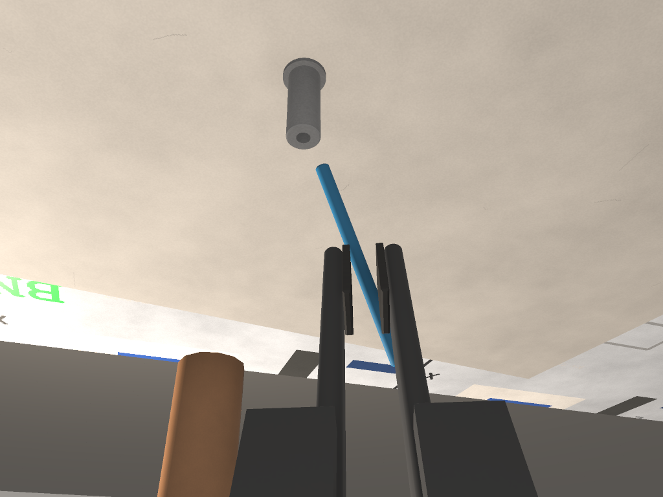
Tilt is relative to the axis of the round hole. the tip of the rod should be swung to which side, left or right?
right
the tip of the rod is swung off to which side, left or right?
left
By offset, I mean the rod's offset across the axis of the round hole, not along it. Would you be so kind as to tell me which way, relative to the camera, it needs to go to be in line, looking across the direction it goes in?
Away from the camera
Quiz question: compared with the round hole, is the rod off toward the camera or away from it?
Toward it
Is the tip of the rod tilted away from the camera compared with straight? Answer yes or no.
no
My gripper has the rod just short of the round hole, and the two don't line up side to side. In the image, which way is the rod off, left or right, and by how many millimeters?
Right, 5.6 mm
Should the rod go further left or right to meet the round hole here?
left
